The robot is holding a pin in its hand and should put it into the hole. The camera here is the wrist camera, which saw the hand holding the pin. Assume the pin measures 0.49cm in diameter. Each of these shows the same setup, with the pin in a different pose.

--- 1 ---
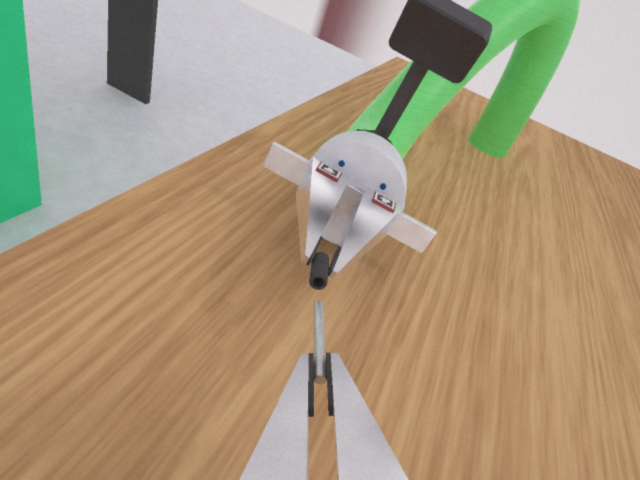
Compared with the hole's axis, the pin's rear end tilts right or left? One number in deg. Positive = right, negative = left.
4
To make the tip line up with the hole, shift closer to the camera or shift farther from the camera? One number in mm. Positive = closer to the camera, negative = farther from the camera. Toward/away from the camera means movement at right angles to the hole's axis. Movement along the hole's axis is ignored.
6.8
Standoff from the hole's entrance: 8.4 mm

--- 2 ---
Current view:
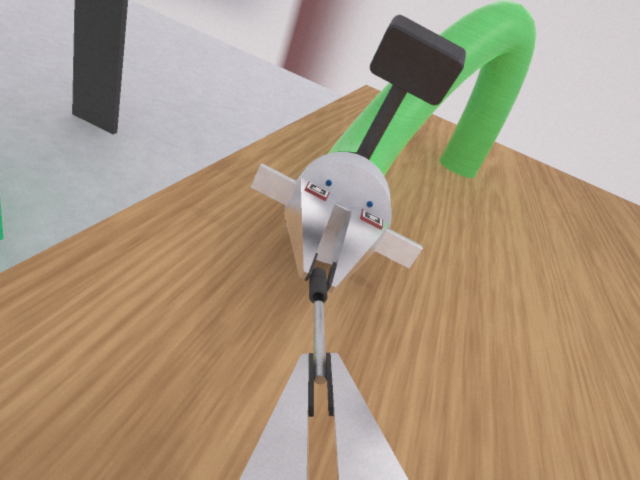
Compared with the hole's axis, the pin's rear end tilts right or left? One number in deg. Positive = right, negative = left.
0
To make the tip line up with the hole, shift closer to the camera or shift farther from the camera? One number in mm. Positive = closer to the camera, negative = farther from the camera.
0.0
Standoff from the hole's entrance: 6.2 mm

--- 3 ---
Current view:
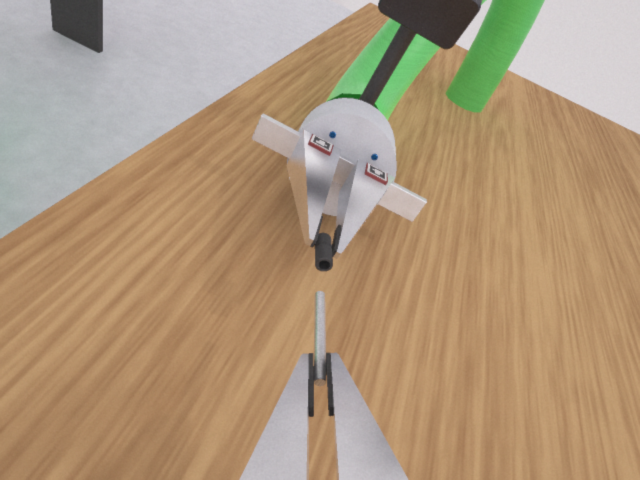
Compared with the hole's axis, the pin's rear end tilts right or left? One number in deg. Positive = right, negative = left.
-1
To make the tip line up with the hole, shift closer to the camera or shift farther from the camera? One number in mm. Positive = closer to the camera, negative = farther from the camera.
3.7
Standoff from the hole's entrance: 17.2 mm

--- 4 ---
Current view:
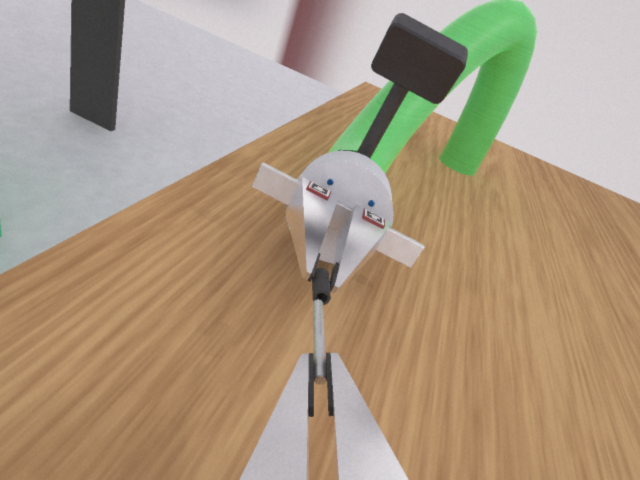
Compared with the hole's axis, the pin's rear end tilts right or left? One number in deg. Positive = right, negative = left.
0
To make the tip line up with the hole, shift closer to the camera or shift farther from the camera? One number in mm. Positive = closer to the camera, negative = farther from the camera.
-0.9
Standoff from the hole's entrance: 5.7 mm

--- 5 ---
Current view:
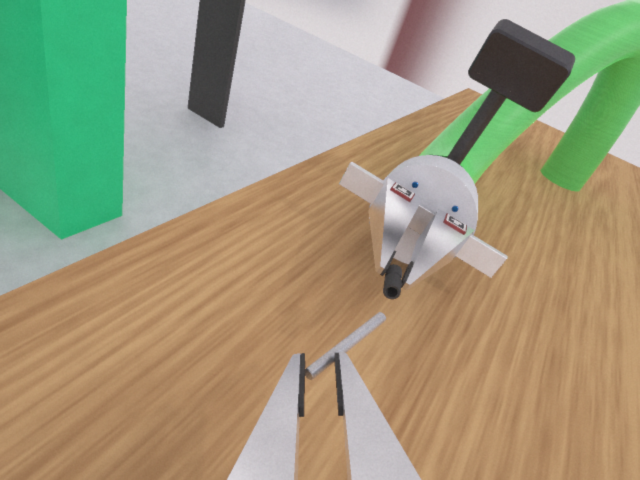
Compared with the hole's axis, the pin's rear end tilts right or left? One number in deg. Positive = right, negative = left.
-30
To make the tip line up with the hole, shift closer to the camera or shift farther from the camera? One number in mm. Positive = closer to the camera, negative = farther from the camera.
-2.5
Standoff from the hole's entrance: 26.1 mm

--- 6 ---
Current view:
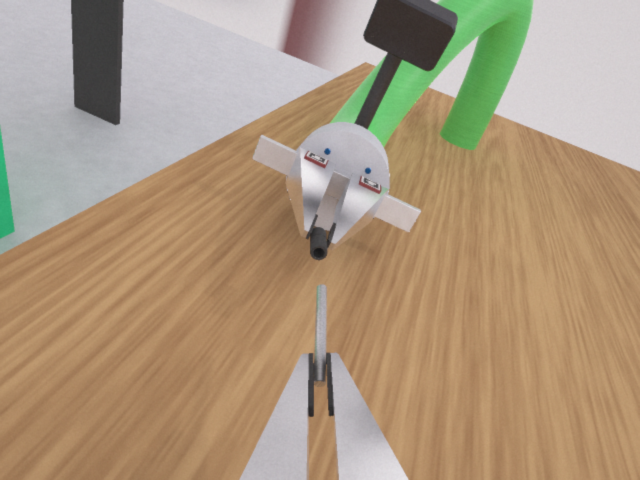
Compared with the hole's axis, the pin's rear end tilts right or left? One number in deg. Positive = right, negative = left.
-3
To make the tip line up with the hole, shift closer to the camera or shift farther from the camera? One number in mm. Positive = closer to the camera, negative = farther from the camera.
3.1
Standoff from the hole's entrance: 27.6 mm

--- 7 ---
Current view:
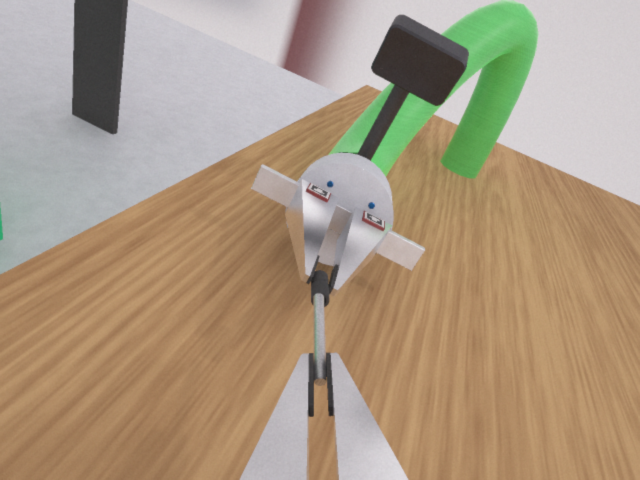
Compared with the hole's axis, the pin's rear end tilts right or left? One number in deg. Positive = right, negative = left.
0
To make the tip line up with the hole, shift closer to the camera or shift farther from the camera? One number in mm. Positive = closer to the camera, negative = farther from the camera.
-4.3
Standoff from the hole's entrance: 3.2 mm

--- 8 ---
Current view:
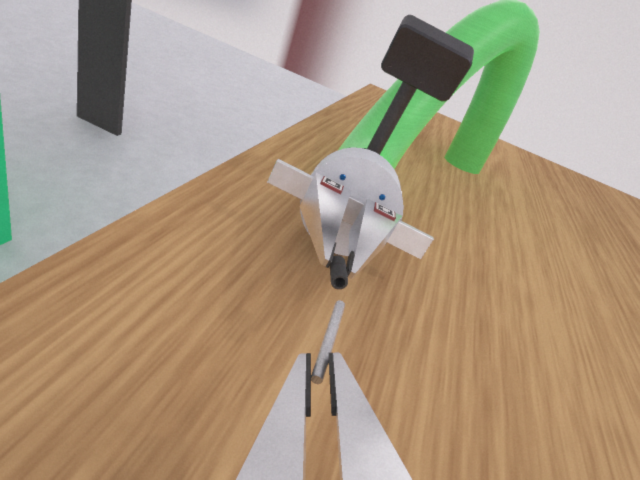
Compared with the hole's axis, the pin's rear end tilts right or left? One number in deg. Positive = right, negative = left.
-14
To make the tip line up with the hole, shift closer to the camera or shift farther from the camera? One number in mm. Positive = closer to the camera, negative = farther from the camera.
-0.8
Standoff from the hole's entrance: 21.2 mm
